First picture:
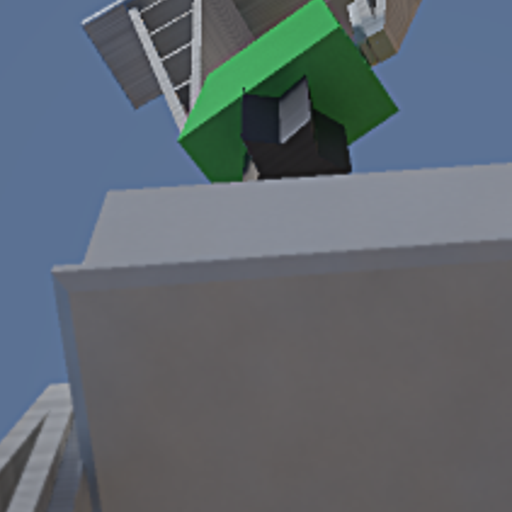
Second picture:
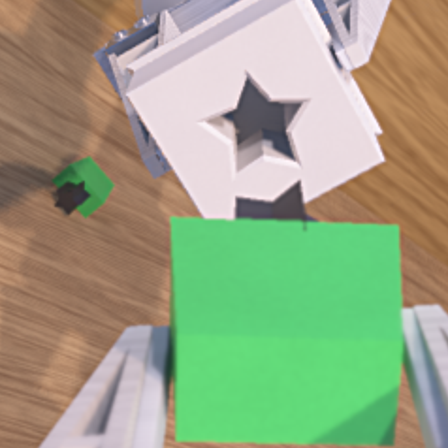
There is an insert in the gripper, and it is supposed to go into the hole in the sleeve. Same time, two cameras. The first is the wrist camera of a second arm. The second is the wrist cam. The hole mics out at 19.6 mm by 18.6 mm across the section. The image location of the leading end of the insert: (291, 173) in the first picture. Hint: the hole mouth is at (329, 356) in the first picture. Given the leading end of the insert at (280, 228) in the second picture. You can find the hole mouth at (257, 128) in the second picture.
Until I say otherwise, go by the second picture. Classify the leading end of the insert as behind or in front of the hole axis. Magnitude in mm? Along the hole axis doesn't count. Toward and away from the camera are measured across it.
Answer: in front, 1 mm
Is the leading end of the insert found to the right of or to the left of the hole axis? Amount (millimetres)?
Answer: right, 3 mm
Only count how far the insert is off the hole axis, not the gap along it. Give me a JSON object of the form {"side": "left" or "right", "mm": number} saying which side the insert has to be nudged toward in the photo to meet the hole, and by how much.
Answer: {"side": "left", "mm": 3}
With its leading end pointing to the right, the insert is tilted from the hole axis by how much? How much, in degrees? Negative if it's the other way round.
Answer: +1
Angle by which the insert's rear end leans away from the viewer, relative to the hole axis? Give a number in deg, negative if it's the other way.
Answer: -2
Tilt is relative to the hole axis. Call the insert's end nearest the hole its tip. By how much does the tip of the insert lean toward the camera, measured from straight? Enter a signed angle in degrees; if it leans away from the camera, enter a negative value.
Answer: -2°
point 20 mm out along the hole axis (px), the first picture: (323, 280)
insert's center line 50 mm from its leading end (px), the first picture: (285, 70)
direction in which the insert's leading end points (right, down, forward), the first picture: [0.08, 0.44, -0.89]
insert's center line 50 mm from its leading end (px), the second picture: (287, 375)
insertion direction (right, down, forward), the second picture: [-0.07, -0.40, 0.92]
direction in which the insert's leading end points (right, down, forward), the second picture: [-0.05, -0.36, 0.93]
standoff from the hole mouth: 60 mm
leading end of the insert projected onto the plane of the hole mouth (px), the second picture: (271, 121)
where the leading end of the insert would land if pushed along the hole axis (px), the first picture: (296, 359)
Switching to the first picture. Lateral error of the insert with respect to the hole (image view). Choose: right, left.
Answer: Left
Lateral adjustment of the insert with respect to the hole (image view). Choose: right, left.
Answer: Right
